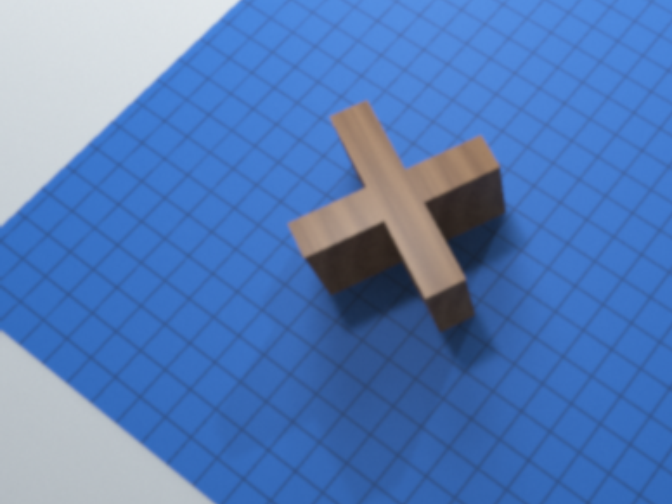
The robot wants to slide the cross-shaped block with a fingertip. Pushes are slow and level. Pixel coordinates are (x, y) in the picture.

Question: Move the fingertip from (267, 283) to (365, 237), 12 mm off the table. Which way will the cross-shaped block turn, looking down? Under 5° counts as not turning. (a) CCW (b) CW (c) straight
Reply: c
